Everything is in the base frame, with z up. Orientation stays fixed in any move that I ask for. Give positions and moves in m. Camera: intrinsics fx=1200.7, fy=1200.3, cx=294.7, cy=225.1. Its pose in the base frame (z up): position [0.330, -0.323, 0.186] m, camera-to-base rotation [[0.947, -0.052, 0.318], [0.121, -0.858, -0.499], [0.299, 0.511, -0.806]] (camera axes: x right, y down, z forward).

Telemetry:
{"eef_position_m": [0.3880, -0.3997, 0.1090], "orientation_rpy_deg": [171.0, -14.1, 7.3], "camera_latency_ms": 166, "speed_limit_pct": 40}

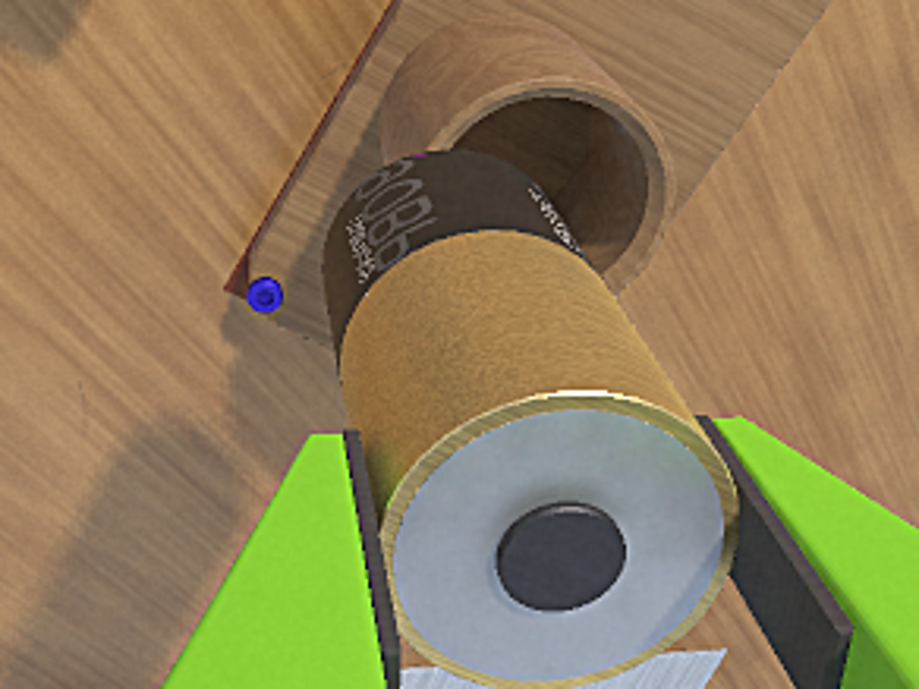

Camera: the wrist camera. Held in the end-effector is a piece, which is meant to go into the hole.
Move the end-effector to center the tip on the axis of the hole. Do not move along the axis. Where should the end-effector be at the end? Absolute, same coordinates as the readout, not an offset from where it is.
[0.4057, -0.3979, 0.1136]
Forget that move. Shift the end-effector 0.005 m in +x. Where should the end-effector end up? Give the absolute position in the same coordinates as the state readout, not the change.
[0.3930, -0.3997, 0.1090]
